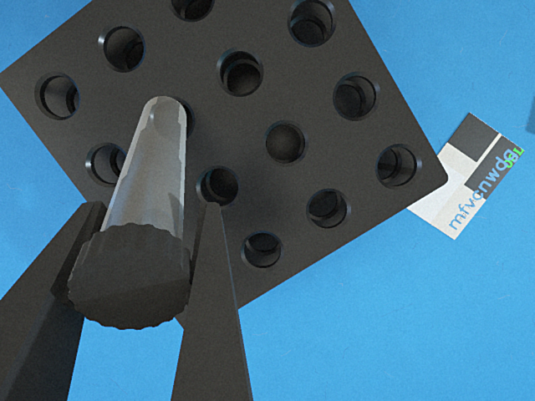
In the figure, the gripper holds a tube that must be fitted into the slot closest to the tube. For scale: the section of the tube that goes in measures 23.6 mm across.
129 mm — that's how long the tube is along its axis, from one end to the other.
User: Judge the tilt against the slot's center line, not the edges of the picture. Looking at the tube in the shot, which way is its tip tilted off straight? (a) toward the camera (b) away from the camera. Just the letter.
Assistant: b
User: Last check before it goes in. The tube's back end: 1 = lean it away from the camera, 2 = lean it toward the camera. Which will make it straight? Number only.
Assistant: 1
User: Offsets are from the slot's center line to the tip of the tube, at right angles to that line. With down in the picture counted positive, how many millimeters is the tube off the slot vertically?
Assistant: -1.1 mm
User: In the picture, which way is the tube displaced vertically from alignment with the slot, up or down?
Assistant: Up
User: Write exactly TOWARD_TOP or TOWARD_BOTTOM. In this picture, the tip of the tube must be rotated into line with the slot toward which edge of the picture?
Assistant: TOWARD_BOTTOM
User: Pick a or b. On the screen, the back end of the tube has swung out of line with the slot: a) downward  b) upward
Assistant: a
